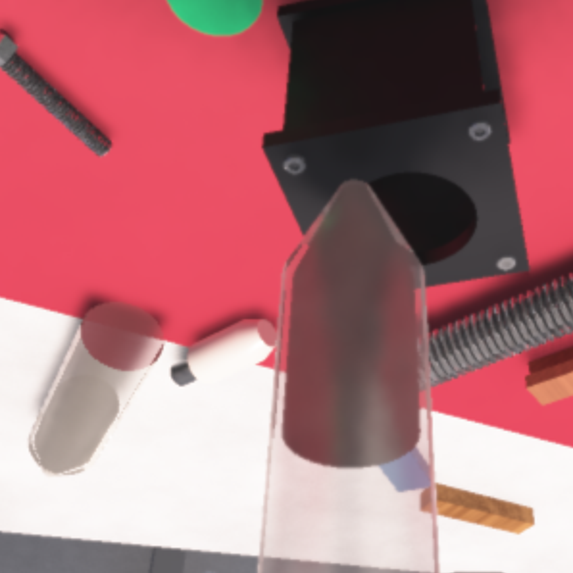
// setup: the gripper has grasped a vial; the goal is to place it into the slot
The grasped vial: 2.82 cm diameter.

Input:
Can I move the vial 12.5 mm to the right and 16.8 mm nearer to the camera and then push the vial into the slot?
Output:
No. That move goes the wrong way. Move the vial 12.5 mm to the right and 16.8 mm further from the camera. Then slide it straight in.
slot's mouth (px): [410, 222]
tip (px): [355, 191]
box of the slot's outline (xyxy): [343, 172, 477, 266]
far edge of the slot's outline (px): [409, 266]
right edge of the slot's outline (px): [477, 221]
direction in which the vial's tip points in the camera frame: [-0.05, -0.79, 0.61]
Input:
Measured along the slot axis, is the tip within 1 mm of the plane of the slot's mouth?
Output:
no
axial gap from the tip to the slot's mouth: 7.2 mm
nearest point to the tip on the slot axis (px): [411, 244]
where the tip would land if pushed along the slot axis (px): [355, 169]
